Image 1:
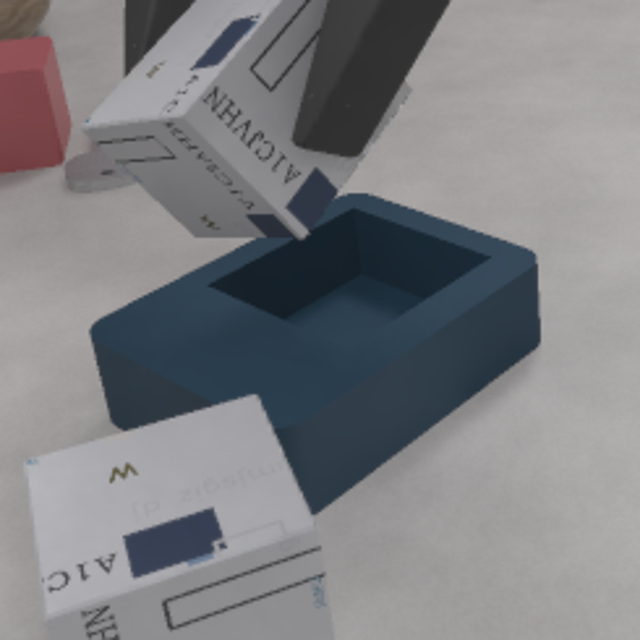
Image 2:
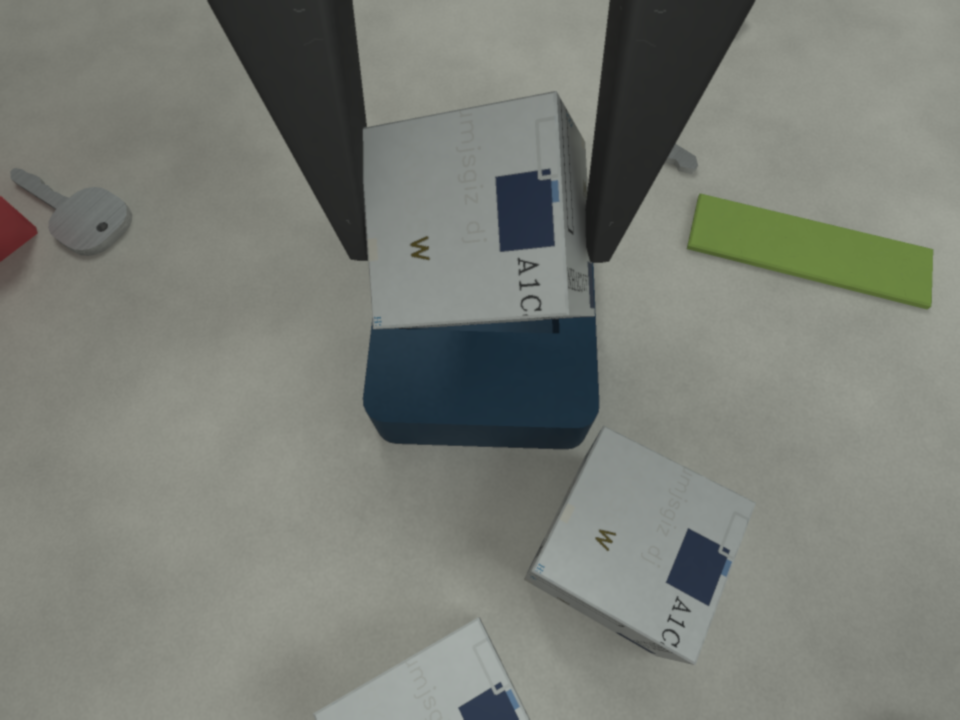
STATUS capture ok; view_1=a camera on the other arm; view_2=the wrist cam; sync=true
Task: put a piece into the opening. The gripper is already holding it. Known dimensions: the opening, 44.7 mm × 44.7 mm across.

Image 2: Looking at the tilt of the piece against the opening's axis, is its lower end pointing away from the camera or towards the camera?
away

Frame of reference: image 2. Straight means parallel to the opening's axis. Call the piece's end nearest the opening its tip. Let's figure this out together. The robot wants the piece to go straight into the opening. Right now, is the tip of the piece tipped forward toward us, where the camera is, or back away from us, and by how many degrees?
Back away from us, 27 degrees.

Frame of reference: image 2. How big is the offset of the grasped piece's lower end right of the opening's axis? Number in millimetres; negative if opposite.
6.6

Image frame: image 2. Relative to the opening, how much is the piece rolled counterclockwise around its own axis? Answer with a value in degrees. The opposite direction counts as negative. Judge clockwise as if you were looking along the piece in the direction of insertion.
1

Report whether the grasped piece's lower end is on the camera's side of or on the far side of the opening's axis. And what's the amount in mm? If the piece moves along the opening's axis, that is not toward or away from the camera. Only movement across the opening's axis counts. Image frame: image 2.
14.7 mm to the camera's side

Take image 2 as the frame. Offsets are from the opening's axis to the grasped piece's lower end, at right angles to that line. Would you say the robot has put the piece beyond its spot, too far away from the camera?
No

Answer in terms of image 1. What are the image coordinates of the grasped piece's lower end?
(303, 166)

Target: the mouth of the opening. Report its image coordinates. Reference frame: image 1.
(351, 271)

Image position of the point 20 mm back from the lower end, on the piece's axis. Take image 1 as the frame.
(237, 95)

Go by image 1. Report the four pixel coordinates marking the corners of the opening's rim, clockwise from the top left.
(206, 285), (353, 207), (492, 257), (348, 349)

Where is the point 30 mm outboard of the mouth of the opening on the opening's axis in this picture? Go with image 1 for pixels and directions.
(335, 149)

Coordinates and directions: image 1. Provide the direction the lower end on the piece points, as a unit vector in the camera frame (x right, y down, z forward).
[0.52, 0.67, 0.52]

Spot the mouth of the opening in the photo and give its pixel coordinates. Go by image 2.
(481, 262)

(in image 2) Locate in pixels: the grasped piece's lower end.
(507, 239)

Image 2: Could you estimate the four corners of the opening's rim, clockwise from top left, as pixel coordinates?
(411, 198), (557, 201), (559, 333), (399, 329)

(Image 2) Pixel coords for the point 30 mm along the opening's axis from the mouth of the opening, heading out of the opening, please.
(480, 197)

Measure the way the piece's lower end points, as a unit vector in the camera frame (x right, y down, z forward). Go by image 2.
[0.32, -0.06, 0.94]

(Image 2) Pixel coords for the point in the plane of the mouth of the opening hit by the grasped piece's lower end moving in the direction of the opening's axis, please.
(504, 307)

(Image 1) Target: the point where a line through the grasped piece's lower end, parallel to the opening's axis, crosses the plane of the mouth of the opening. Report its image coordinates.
(323, 308)
